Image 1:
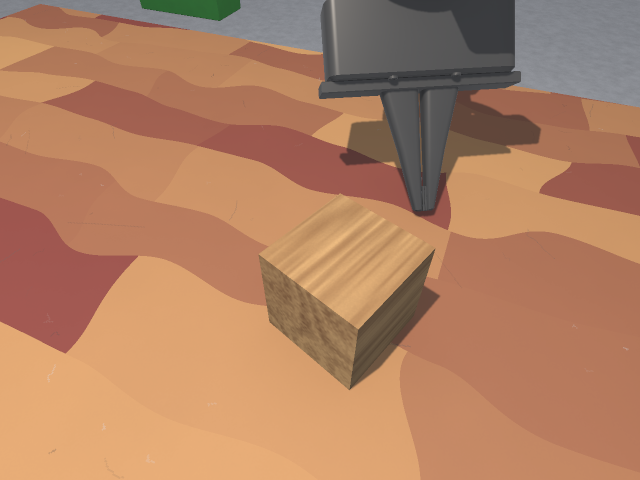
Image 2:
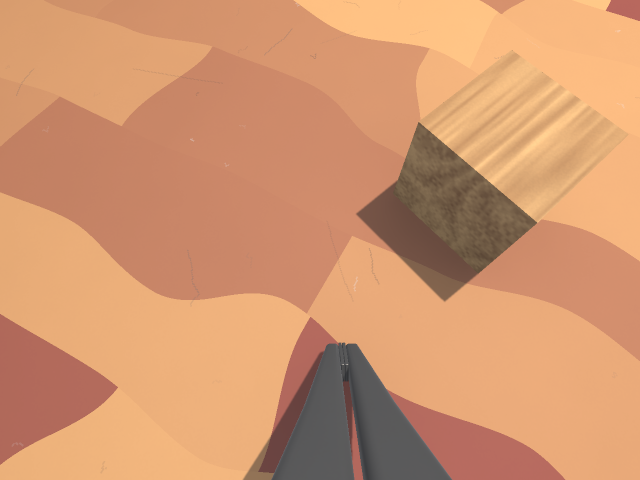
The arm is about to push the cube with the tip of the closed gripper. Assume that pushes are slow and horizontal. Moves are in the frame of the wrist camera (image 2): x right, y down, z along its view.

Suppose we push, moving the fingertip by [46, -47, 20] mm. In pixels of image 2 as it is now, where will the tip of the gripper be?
[452, 220]

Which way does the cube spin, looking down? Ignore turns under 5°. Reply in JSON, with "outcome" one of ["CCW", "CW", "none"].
{"outcome": "none"}

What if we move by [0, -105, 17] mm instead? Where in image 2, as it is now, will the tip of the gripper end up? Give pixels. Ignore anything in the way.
[339, 71]

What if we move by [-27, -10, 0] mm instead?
[264, 321]

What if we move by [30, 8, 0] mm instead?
[427, 373]

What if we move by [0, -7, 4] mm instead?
[341, 329]
